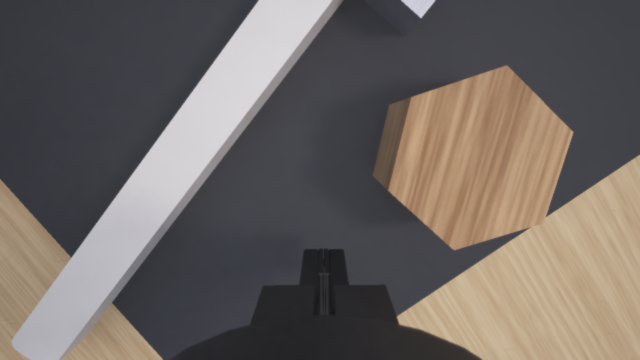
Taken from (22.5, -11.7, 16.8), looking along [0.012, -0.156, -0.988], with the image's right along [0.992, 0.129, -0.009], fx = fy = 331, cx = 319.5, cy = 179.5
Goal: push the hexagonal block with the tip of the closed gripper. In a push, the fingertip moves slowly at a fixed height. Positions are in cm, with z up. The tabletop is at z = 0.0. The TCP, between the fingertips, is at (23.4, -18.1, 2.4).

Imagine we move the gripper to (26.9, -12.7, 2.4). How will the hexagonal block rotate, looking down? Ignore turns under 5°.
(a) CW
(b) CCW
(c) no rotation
a
